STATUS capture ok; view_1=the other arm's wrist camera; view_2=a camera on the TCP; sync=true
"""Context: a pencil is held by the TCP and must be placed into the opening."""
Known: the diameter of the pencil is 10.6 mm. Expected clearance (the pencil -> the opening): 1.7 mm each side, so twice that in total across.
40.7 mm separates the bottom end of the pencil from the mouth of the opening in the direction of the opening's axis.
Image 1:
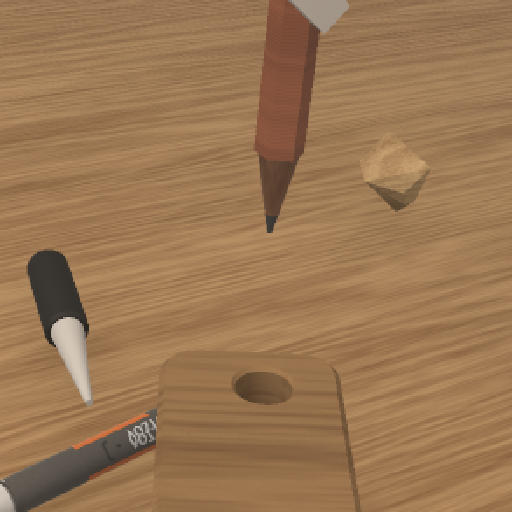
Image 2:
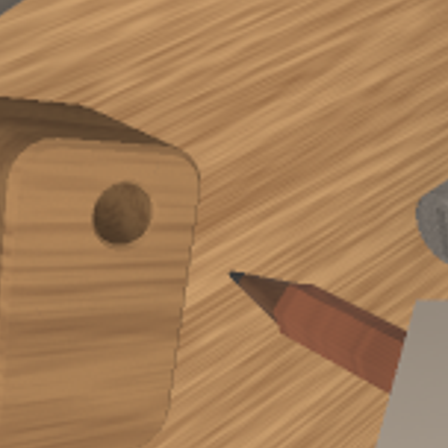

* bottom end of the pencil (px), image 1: [269, 232]
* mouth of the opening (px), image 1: [264, 384]
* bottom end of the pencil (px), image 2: [230, 273]
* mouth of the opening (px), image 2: [126, 215]
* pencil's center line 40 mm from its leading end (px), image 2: [378, 351]
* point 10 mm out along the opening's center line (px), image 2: [151, 229]
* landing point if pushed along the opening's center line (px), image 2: [118, 210]
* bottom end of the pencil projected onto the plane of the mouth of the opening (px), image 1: [256, 381]
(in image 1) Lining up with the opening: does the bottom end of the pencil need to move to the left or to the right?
right
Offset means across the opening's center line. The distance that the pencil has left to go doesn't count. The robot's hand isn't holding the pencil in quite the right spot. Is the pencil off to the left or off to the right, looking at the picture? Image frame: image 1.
It's off to the left.
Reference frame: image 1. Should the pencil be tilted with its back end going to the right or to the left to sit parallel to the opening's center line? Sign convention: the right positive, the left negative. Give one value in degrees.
-1
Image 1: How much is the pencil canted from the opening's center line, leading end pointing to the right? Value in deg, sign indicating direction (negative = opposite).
-1
